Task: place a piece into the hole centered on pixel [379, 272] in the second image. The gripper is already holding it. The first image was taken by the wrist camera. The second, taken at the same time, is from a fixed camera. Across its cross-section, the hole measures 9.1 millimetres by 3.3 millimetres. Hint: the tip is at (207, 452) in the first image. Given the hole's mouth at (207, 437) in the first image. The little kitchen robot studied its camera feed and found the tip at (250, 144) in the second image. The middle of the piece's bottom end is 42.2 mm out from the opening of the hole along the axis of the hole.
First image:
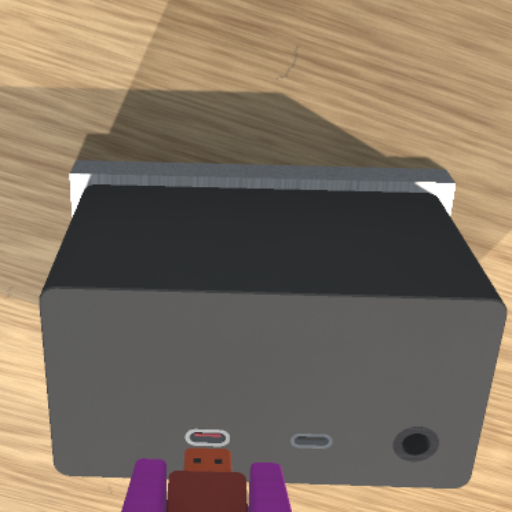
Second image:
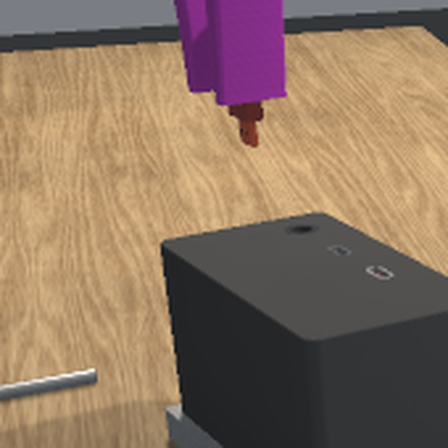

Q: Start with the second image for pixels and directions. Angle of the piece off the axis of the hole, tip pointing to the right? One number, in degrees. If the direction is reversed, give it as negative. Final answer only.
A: 2
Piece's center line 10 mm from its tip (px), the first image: (207, 496)
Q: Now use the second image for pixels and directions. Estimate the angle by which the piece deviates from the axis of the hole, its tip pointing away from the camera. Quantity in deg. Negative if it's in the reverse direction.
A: 1
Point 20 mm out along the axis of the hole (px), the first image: (205, 502)
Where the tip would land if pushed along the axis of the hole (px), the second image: (265, 296)
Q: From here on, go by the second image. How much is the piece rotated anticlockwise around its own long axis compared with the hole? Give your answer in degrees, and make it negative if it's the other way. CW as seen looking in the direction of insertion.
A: 0
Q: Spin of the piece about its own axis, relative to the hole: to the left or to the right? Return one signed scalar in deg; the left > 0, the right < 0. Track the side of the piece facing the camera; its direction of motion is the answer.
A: 0
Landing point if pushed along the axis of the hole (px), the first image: (211, 315)
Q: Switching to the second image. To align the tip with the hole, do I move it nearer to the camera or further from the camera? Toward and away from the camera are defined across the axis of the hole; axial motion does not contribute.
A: Further
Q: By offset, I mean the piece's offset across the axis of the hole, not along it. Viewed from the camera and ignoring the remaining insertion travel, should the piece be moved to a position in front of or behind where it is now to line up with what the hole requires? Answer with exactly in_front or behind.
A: behind
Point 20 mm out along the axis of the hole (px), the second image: (375, 204)
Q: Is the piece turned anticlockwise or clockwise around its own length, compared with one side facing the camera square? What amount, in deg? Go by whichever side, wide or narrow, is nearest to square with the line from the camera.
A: Can't tell exactly from this view: probably between 4 deg clockwise and 36 deg anticlockwise. A closer look or another angle would help.
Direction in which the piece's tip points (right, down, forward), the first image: [0.02, -0.37, 0.93]
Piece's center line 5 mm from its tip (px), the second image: (247, 125)
